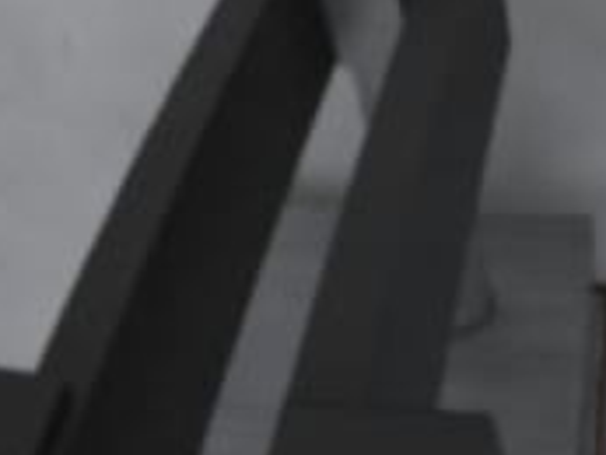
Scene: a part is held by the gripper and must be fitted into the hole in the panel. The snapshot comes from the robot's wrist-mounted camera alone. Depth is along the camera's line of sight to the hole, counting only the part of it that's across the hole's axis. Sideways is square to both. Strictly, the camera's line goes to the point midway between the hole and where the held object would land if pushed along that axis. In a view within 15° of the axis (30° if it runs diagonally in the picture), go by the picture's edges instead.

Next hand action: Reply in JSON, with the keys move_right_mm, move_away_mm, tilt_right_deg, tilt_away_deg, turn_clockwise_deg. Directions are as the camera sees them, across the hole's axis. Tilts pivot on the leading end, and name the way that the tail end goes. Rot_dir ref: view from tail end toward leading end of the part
{"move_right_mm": 0.0, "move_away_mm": 0.1, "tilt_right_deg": 0, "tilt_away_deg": 0, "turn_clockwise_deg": 0}

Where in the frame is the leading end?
(450, 294)

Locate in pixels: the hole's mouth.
(453, 304)

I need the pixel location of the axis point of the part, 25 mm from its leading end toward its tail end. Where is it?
(422, 178)

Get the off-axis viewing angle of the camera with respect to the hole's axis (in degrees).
41

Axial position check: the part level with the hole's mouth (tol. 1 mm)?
No

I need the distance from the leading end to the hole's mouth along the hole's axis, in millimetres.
2.5

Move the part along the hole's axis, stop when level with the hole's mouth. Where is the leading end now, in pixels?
(453, 304)

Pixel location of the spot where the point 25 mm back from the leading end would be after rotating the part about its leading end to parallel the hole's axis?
(422, 178)

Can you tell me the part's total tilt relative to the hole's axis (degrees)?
0
